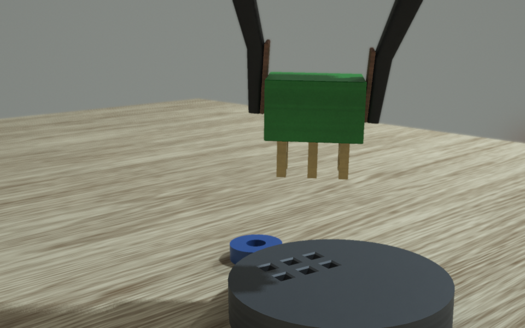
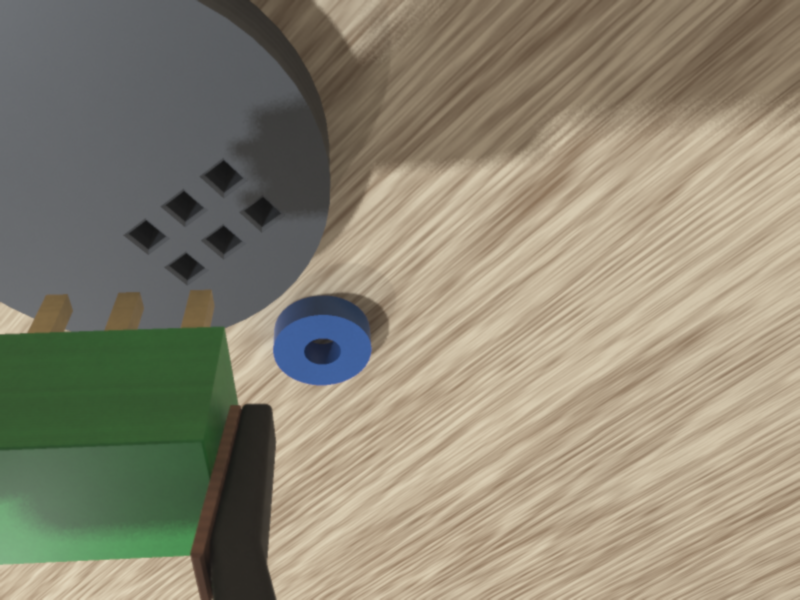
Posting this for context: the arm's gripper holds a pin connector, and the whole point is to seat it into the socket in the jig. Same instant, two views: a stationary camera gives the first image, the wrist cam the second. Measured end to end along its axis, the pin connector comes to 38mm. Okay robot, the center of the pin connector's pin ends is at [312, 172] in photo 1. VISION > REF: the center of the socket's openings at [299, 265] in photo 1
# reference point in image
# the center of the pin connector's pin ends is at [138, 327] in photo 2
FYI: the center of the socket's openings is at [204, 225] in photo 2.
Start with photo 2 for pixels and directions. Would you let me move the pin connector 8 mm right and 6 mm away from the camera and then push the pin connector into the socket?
Not yet. Swing the pin connector's rear end 2° right, pivoting on its leading end. Roll it 37° counterclockwise, as seen from its rear end. Then make that move, and slide it straight in.

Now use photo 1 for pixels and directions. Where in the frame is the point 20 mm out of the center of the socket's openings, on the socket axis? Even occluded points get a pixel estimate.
[299, 221]

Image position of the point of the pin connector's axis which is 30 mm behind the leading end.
[314, 98]

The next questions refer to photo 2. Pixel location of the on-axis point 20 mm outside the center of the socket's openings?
[194, 281]

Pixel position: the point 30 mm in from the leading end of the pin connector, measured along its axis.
[95, 460]

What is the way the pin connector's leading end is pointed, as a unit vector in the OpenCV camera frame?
[-0.06, -0.62, 0.79]

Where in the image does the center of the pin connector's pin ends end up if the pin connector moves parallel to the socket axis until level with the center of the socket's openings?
[172, 193]

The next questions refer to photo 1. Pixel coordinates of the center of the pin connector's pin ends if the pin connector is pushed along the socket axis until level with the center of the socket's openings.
[311, 273]

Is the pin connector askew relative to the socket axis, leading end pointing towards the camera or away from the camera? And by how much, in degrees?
away, 2°

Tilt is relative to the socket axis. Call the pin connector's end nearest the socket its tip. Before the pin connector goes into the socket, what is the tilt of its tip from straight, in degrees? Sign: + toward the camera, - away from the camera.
-2°
